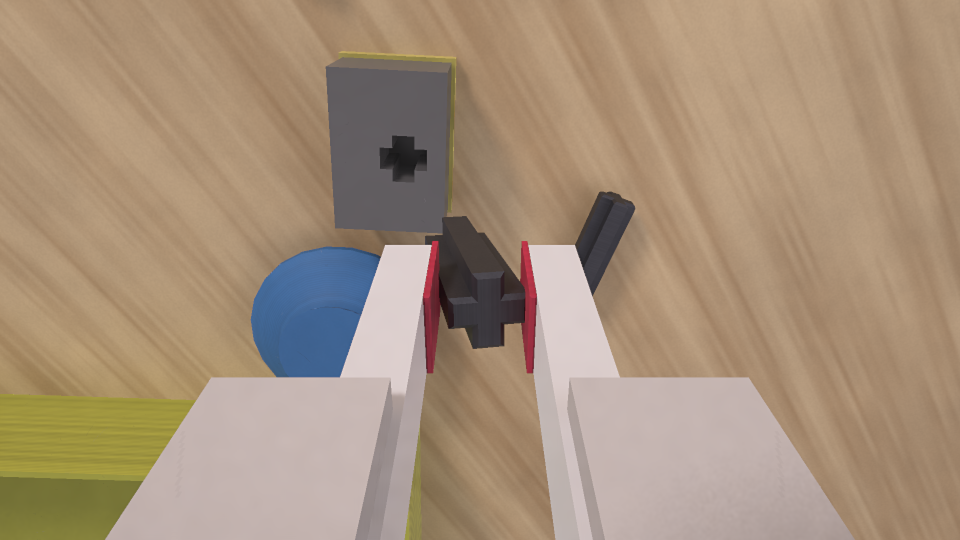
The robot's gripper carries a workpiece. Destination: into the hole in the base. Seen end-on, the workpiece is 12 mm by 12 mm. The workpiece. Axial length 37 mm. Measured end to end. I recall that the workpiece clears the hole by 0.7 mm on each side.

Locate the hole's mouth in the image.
(403, 159)
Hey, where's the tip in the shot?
(454, 244)
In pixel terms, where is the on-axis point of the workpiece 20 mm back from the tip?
(470, 276)
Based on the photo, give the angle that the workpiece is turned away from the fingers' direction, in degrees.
13
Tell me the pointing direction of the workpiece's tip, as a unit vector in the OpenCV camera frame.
[-0.18, -0.31, 0.93]
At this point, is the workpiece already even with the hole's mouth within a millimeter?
no
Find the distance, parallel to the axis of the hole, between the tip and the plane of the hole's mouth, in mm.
55.7 mm
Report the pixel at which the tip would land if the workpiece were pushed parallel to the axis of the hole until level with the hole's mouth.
(463, 167)
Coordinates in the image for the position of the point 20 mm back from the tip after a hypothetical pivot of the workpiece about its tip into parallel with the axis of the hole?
(448, 290)
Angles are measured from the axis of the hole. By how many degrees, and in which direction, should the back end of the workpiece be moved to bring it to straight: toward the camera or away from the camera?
10°, away from the camera
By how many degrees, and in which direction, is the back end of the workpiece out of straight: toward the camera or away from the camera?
10°, toward the camera
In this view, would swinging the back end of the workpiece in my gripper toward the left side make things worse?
No
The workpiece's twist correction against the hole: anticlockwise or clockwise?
The twist correction is clockwise.
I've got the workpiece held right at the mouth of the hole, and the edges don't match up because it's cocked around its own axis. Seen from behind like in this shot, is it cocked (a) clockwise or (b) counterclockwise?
b
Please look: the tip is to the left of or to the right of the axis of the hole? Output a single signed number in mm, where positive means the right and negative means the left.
17.0
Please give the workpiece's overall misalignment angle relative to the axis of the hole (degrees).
13
